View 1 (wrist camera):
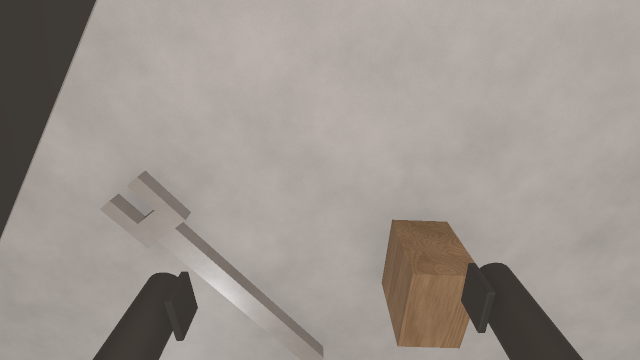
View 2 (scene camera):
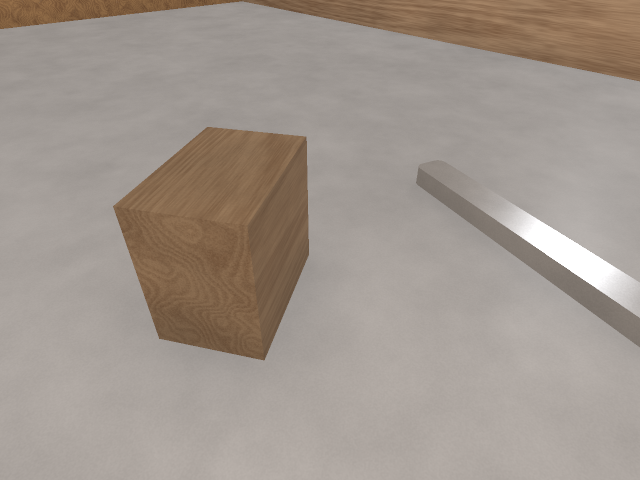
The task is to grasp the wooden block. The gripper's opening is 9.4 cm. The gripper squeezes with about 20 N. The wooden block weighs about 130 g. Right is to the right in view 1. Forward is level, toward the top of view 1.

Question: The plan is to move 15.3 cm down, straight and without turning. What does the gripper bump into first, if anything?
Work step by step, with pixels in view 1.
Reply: Path of the gripper's tip: (328, 285) to (323, 144)
Height above the table: 14.0 cm to -1.3 cm
After 14.1 cm, a finger hits the table at (389, 137).
Answer: The table
